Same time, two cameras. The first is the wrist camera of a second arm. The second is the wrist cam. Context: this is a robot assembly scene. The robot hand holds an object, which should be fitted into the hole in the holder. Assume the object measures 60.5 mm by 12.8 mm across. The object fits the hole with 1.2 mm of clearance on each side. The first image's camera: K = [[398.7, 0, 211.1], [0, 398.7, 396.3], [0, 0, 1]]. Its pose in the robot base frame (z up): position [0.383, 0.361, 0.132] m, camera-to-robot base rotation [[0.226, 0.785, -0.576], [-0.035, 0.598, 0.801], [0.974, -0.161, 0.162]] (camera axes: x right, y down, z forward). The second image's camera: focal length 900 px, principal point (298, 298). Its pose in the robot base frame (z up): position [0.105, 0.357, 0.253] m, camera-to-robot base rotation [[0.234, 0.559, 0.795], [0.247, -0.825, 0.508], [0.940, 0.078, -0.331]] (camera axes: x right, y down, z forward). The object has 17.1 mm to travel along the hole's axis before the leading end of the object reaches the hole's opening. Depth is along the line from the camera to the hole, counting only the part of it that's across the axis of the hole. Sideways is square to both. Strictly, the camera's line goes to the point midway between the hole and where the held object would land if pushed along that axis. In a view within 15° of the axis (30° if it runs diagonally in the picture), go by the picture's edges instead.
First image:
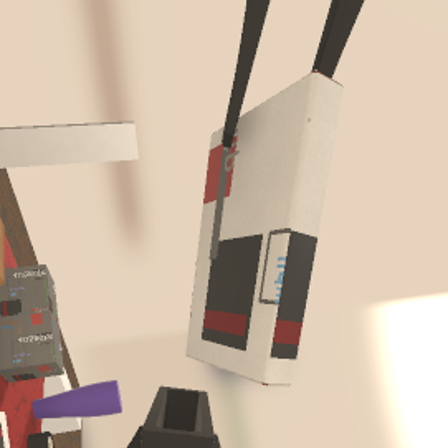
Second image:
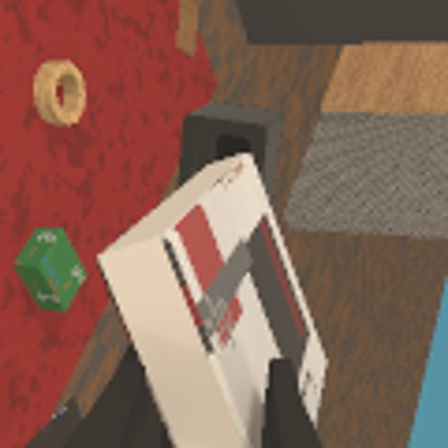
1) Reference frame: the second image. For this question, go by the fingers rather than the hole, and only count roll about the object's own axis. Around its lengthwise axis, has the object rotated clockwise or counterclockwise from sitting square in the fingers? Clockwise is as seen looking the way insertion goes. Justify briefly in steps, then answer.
Across its leading end, its midline runs from (248, 274) to (287, 262)
Square in the fingers, that would run from (247, 265) to (288, 271)
So it's rolled about 27° counterclockwise
Answer: counterclockwise
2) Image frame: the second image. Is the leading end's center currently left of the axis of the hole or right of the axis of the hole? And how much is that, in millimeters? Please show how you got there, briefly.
Leading end at (268, 268), hole at (213, 246)
Gap along the axis ≈ 17.1 mm
Pushed straight in, it lands at (275, 252)
Its miss has a component of 56.5 px right
Scale that way ≈ 3.59 px/mm
Offset = 56.5 / 3.59 = 15.7 mm
Answer: right, 15.7 mm
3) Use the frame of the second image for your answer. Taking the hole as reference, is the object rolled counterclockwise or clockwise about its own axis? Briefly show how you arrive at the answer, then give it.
Across its leading end, its midline runs from (248, 274) to (287, 262)
Matched to the hole, that would run from (247, 265) to (288, 271)
So it's rolled about 27° counterclockwise
Answer: counterclockwise
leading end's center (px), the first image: (231, 369)
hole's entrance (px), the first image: (181, 406)
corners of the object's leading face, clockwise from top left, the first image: (186, 356), (207, 357), (291, 386), (265, 385)
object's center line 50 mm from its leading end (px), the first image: (250, 236)
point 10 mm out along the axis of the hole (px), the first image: (184, 381)
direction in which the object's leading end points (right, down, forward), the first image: [-0.13, 0.97, 0.21]
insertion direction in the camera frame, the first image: [-0.13, 0.97, 0.21]
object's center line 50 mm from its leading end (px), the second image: (237, 333)
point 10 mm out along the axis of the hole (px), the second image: (206, 255)
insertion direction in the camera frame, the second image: [0.10, -0.30, 0.95]
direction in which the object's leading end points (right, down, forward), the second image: [0.10, -0.30, 0.95]
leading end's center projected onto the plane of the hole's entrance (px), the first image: (225, 410)
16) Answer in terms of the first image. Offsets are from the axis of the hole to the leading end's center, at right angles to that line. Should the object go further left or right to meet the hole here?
left
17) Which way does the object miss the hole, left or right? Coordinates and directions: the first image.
right
